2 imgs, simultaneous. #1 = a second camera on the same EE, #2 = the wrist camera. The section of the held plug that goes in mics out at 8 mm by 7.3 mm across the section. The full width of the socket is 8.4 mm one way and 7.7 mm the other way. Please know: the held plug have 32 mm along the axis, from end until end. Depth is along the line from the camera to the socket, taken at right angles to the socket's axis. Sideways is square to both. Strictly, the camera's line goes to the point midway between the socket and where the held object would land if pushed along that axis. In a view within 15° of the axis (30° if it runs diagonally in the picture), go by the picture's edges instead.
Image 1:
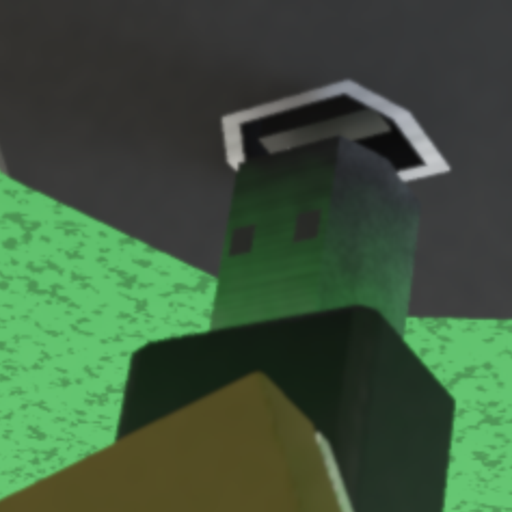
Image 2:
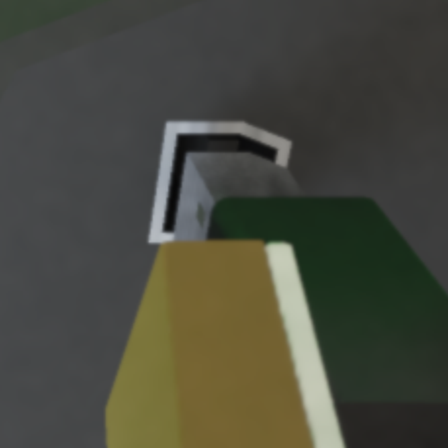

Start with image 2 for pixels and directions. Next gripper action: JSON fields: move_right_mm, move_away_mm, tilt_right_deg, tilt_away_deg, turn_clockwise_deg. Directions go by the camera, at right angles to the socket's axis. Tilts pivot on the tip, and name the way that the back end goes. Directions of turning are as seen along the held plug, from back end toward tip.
{"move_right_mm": 0.1, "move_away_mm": -0.1, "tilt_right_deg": 0, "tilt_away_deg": 0, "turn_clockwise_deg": 0}
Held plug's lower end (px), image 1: (318, 181)
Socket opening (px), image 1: (321, 146)
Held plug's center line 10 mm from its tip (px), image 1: (294, 336)
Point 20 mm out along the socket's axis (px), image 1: (273, 462)
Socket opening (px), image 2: (220, 184)
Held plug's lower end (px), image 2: (228, 200)
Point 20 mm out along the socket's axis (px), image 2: (301, 326)
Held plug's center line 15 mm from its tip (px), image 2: (289, 306)
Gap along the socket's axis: 2 mm
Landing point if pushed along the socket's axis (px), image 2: (219, 185)
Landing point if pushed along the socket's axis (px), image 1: (324, 145)
